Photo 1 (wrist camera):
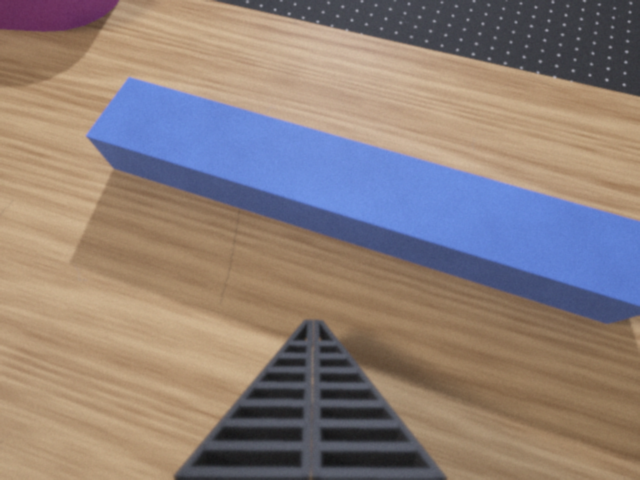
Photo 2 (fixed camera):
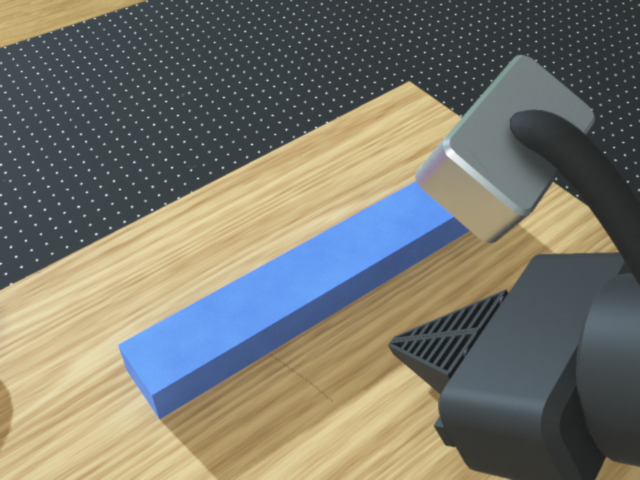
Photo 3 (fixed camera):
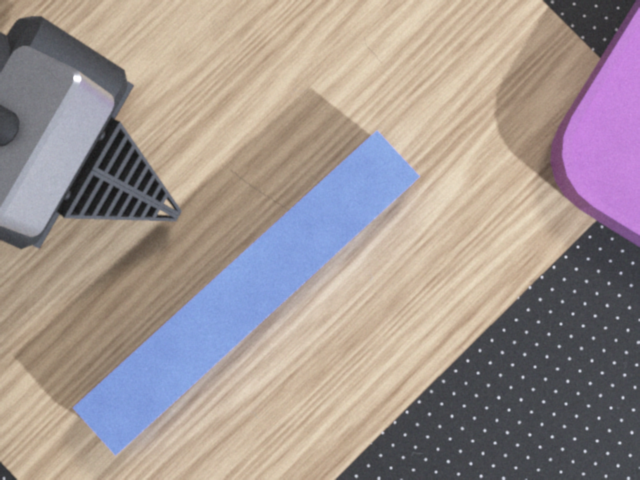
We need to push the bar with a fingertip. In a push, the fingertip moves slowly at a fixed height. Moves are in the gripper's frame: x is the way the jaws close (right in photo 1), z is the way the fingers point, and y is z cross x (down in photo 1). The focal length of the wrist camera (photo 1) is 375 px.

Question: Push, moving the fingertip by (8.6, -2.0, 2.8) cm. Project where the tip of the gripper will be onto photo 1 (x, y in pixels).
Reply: (530, 242)

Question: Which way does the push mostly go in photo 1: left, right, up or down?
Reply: right

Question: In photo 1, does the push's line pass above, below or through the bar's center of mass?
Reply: Below it

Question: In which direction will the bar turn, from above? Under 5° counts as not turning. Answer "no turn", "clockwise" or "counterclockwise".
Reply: counterclockwise
